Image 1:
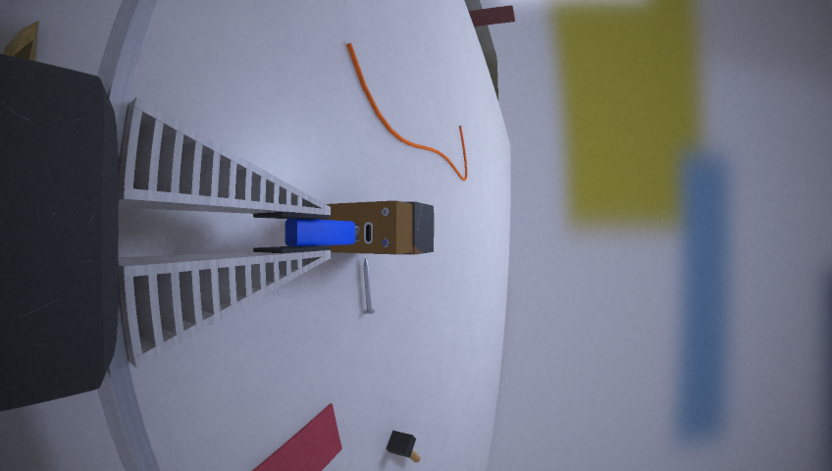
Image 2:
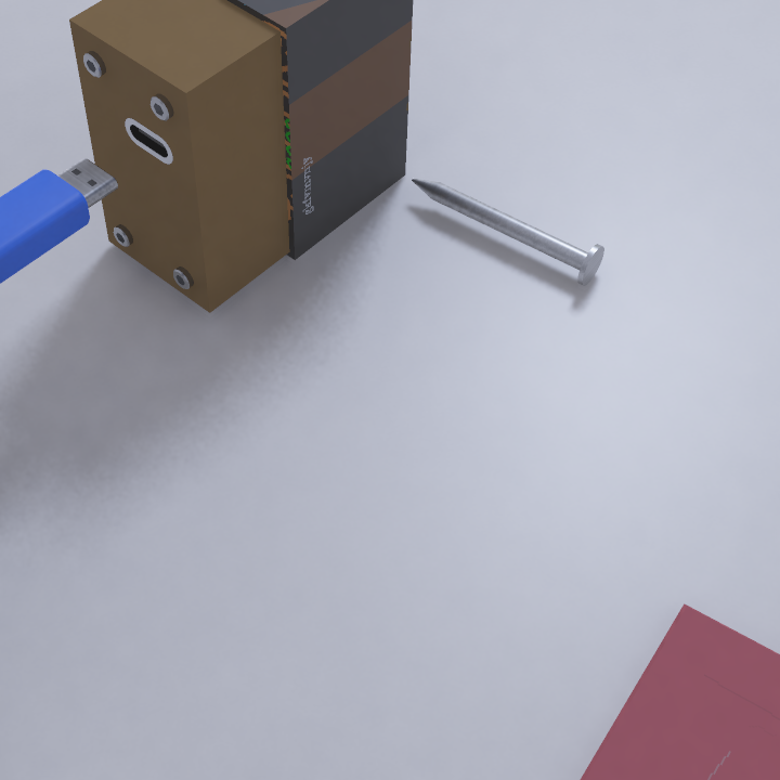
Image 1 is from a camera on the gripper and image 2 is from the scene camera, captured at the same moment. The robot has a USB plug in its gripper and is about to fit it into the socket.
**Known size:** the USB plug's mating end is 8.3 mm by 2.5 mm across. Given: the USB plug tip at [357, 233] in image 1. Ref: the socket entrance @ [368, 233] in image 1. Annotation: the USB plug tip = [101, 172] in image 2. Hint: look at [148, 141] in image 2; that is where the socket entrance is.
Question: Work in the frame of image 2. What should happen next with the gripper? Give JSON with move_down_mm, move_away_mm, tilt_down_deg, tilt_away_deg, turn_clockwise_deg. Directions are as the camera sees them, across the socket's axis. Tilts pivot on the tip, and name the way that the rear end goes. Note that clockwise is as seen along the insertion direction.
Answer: {"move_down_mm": 0.0, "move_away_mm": 0.0, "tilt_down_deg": 0, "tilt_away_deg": 0, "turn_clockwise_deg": 0}
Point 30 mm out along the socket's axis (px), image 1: [333, 232]
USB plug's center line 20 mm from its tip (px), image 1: [333, 232]
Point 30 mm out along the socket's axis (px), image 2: [2, 238]
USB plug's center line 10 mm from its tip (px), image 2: [52, 205]
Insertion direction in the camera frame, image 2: [0.66, -0.58, 0.49]
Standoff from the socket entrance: 10 mm
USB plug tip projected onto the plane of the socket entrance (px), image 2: [149, 141]
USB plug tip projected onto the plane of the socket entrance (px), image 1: [368, 233]
